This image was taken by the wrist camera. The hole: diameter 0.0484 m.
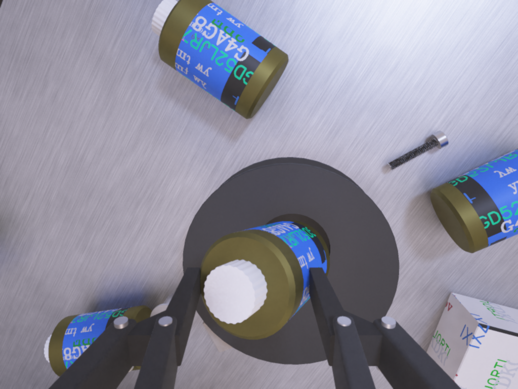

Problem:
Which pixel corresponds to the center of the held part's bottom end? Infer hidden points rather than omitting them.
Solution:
(292, 258)
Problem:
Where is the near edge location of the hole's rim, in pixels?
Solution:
(292, 213)
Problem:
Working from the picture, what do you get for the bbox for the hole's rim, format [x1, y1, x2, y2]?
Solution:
[255, 213, 330, 283]
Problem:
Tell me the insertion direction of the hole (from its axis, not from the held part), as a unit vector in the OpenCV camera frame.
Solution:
[0.11, -0.22, 0.97]
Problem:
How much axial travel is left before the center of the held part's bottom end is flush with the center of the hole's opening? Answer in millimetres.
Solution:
15 mm
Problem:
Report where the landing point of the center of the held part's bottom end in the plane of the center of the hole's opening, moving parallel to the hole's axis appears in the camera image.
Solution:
(292, 249)
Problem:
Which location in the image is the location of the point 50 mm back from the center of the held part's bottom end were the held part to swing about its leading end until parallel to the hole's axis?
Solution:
(292, 300)
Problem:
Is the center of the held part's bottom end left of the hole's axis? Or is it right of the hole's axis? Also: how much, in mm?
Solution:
0 mm
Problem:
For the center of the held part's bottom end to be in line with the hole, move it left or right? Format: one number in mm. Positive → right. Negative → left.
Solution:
0
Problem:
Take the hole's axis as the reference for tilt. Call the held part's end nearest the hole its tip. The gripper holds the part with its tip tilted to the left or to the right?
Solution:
The tip is tilted to the right.
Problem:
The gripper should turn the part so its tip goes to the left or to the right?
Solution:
So the tip goes to the left.
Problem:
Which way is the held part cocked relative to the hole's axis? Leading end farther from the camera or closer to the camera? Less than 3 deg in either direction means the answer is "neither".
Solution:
Farther
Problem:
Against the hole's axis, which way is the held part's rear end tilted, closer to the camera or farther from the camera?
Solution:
Closer
